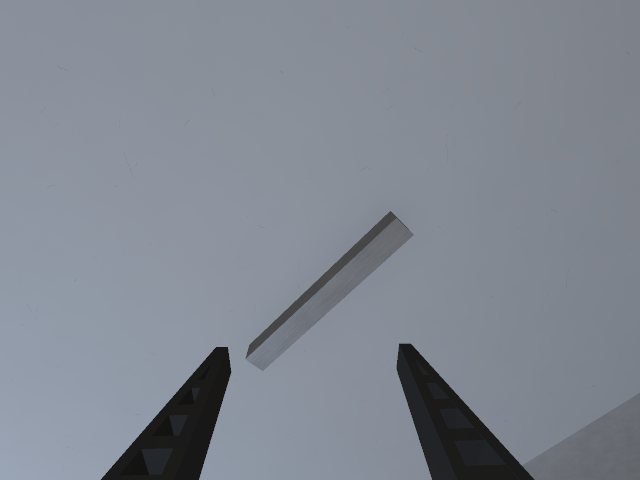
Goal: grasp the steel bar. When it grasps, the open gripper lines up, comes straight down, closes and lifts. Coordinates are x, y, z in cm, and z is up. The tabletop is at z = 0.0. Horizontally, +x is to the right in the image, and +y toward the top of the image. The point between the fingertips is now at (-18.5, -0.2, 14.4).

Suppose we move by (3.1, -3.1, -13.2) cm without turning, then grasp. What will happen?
It swings in the fingers, since they grip too far from its center of mass.
